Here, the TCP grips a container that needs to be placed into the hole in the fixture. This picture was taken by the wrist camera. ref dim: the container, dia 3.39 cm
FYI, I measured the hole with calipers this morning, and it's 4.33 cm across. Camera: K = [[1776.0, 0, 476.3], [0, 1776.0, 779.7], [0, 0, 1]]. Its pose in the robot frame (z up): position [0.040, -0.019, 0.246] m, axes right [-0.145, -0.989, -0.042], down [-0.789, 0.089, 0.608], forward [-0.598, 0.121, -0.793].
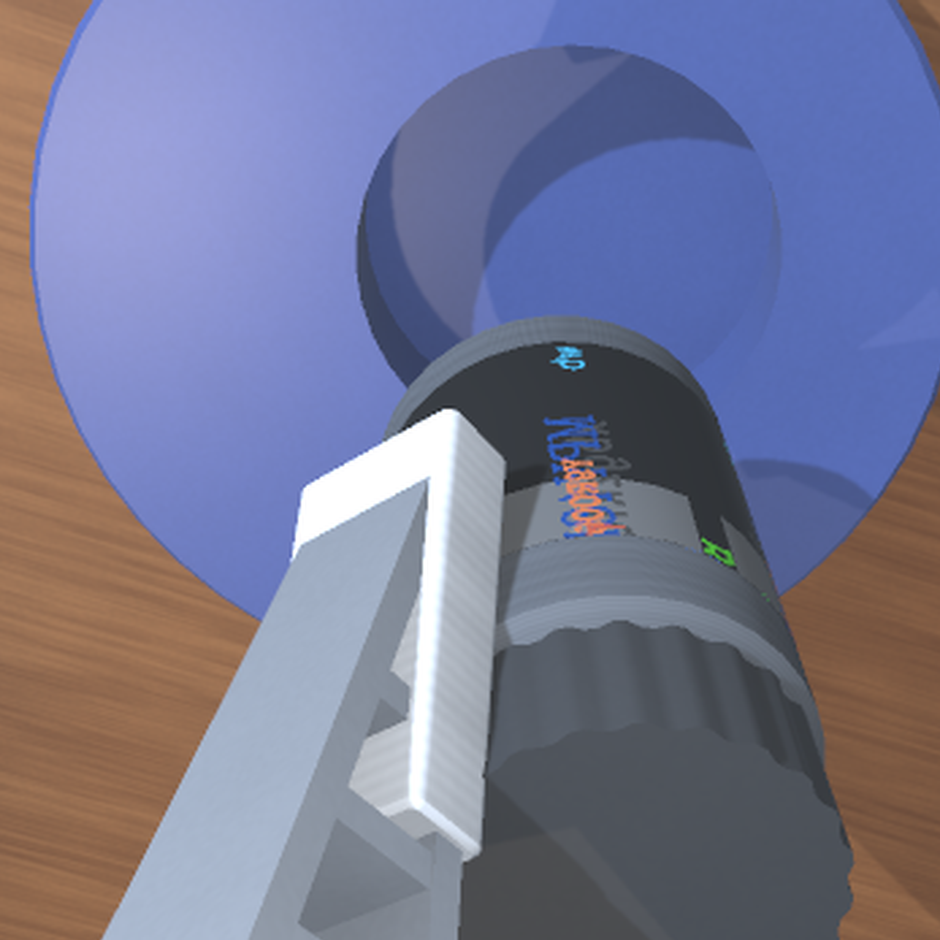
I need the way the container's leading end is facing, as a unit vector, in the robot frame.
[0.03, 0.09, -1.00]

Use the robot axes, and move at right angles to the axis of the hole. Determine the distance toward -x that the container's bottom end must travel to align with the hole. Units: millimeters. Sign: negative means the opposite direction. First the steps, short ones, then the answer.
Move to the right ≈ 1.6 mm, along [-0.13, -0.99, 0.00]
Move away from the viewer ≈ -13.3 mm, along [-0.99, 0.13, 0.00]
x: 1.6 × -0.13 + -13.3 × -0.99 = 13.0 mm
So: -13.0

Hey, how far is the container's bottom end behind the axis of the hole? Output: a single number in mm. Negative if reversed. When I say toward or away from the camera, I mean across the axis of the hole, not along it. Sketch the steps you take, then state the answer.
Leading end at (549, 470), hole at (567, 266)
Gap along the axis ≈ 18.7 mm
Pushed straight in, it lands at (550, 387)
Its miss has a component of 120.8 px away from the viewer
Scale that way ≈ 9.11 px/mm
Offset = 120.8 / 9.11 = 13.3 mm
So: 13.3

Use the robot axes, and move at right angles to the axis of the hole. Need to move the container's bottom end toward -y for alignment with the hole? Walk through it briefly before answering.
Move to the right ≈ 1.6 mm, along [-0.13, -0.99, 0.00]
Move away from the viewer ≈ -13.3 mm, along [-0.99, 0.13, 0.00]
y: 1.6 × -0.99 + -13.3 × 0.13 = -3.3 mm
So: yes

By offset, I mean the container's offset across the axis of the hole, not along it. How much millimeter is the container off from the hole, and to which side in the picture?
1.6 mm to the left

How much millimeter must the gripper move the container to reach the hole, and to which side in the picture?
1.6 mm to the right

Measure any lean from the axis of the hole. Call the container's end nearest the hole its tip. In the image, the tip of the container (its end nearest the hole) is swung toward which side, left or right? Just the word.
left

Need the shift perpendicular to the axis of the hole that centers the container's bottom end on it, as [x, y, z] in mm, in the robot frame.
[13.0, -3.3, 0.0]

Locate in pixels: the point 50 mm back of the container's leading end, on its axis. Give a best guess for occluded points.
(604, 787)

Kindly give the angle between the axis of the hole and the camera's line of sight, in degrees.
21°

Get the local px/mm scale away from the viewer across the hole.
9.5

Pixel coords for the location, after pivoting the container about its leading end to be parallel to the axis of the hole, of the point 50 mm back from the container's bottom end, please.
(542, 780)
